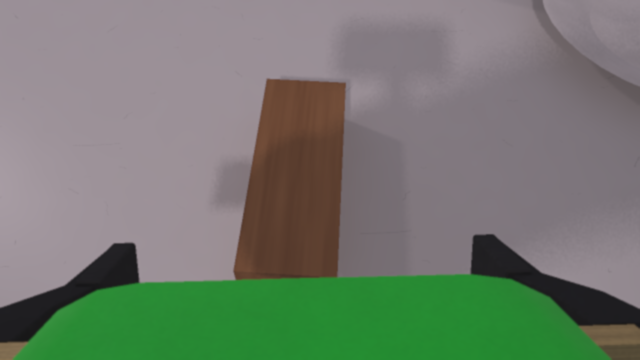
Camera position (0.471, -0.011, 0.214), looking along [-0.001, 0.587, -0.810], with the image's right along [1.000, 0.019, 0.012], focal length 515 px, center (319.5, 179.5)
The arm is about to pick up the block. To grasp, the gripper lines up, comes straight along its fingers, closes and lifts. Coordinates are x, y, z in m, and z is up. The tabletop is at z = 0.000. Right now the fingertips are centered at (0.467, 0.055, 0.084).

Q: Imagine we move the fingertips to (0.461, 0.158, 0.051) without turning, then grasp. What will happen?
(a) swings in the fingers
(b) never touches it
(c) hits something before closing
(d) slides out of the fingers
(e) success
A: b

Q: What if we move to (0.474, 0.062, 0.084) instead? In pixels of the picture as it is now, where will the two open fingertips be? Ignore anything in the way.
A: (166, 246) and (488, 238)

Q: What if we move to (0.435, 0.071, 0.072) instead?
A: (55, 237) and (350, 230)

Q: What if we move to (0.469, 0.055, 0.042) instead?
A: (174, 322) and (443, 314)
